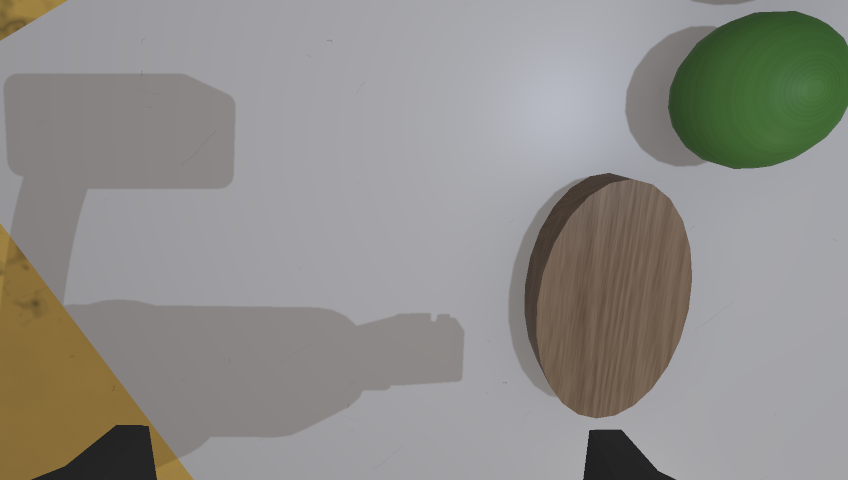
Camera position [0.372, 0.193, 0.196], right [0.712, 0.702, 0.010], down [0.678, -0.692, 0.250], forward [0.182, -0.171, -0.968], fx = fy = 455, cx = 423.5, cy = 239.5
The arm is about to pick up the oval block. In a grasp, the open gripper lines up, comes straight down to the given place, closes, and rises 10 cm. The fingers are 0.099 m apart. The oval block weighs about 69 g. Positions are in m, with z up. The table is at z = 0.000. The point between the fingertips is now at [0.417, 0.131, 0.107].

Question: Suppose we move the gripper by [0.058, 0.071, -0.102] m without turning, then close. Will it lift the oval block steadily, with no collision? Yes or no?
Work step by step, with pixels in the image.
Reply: Open fingertips: [488, 274] and [711, 277]
Their height above the table: 0.005 m
Way in: clear.
The fingers overlap it by 0.017 m from their tips.
Width at the pads: 0.062 m
Once gripped, the pads press on it head-on.
Weight: about 69 g
Center of mass: [602, 297], 0.008 m horizontally from the middle of where it's gripped
The pads can hold that.
Answer: Yes

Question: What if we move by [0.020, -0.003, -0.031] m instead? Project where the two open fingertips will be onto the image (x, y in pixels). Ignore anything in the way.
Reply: [261, 431] and [586, 434]
